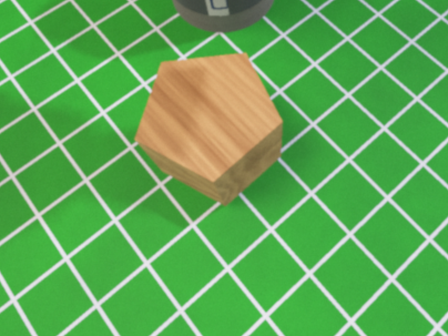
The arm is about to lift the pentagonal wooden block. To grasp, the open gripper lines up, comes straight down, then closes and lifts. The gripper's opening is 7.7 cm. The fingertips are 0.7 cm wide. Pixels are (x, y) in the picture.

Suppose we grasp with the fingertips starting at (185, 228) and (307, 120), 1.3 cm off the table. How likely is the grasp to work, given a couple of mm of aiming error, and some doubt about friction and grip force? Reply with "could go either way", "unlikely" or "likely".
likely
